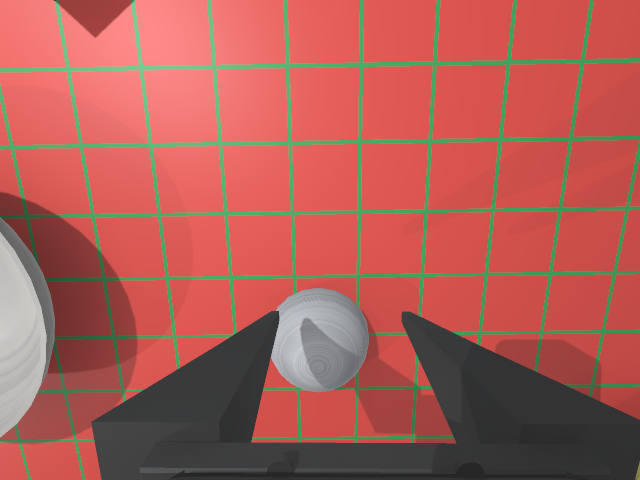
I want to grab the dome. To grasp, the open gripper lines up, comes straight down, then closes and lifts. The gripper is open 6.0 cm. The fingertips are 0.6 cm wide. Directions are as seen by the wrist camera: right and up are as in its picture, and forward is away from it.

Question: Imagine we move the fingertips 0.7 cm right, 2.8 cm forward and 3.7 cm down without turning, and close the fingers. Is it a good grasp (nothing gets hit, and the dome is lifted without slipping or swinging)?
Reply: No

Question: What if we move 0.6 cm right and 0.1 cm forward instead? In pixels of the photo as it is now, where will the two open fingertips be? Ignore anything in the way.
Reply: (292, 315) and (413, 315)

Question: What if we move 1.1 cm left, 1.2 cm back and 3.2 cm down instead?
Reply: (251, 395) and (386, 396)
